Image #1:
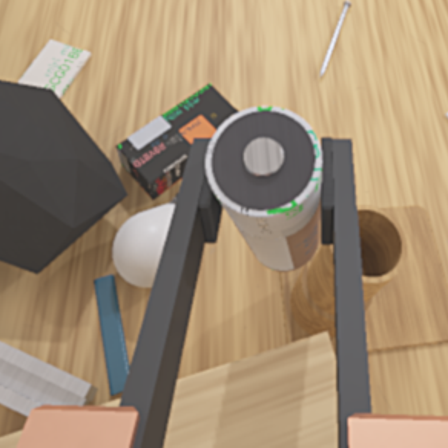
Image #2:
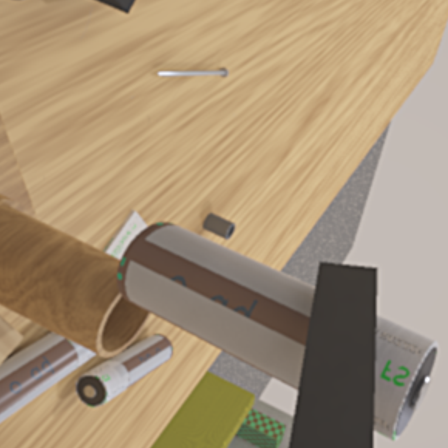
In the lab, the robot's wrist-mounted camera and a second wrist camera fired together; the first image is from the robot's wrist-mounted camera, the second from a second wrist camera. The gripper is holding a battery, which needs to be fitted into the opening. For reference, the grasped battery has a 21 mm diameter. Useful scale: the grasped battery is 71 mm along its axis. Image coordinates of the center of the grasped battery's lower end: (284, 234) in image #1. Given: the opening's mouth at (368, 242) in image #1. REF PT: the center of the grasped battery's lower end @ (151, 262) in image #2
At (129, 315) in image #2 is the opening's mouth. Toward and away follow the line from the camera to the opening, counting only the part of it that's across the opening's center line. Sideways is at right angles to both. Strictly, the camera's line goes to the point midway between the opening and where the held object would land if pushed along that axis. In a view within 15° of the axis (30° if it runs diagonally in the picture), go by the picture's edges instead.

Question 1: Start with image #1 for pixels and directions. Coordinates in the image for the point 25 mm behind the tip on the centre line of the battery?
(279, 215)

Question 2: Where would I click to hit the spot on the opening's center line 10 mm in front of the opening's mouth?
(376, 231)

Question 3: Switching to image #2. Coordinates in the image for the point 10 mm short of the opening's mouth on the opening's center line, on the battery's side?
(160, 330)

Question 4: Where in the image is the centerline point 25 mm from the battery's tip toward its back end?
(235, 302)

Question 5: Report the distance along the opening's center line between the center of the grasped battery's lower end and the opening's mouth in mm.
9 mm

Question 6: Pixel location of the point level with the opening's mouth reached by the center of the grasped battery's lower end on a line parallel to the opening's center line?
(119, 246)

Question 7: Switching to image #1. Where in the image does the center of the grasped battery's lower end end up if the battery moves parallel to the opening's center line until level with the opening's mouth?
(281, 244)

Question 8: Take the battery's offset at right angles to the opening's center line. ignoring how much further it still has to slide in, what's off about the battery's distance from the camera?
it's too close

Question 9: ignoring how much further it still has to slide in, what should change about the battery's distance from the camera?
make it farther

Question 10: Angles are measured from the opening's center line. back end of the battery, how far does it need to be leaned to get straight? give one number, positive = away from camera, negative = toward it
+12°

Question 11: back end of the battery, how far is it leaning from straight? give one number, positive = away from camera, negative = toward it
-12°

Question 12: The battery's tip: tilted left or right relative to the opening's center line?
right

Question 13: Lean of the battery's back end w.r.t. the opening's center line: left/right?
left

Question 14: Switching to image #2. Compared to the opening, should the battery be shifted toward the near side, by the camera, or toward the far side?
Toward the far side, 24 mm.

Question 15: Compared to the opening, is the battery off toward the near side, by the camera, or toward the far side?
Toward the near side, 24 mm.
